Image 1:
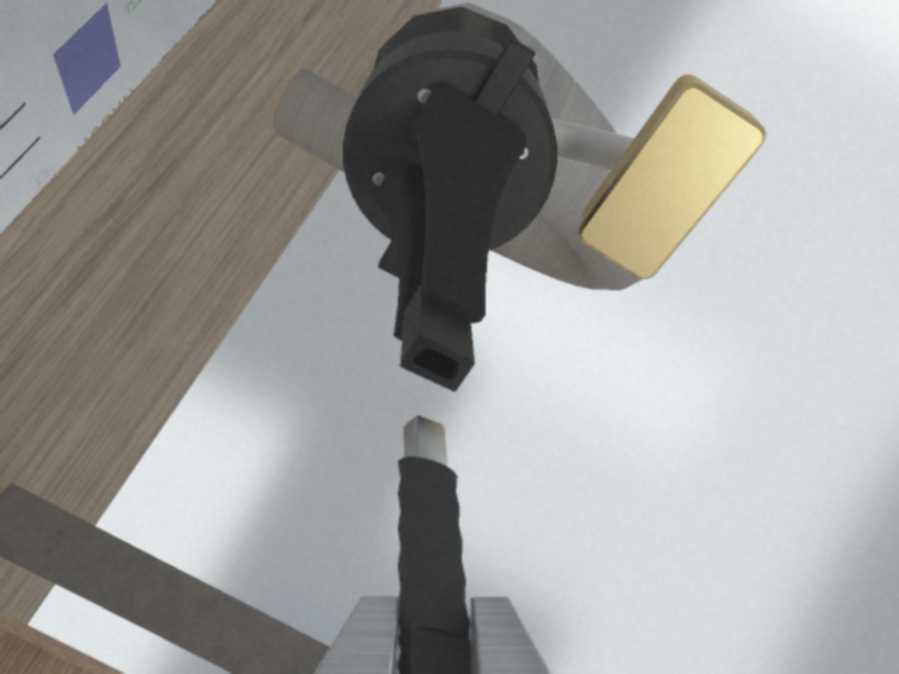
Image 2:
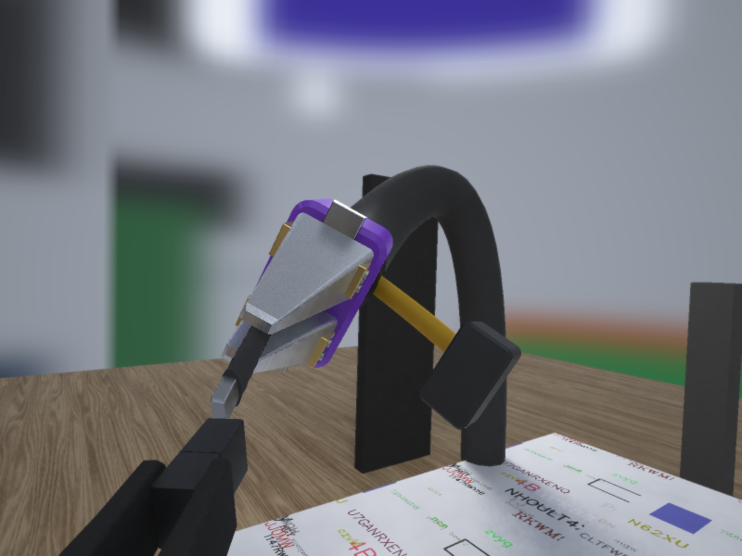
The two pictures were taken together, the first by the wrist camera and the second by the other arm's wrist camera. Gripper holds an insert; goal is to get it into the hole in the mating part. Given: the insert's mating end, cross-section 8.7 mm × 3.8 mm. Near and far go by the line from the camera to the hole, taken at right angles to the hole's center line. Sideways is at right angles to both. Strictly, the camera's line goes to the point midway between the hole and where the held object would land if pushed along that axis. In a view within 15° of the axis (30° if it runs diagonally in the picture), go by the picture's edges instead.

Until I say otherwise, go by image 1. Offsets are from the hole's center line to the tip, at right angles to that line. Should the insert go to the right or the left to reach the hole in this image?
The right

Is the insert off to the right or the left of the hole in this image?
The left

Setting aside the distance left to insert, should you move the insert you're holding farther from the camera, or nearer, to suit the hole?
Nearer

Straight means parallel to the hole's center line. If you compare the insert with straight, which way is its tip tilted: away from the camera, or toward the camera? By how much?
Toward the camera, 8 degrees

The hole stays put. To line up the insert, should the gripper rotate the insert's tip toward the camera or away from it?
Rotate the tip 8° away from the camera.

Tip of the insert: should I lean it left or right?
Right.

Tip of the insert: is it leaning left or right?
Left.
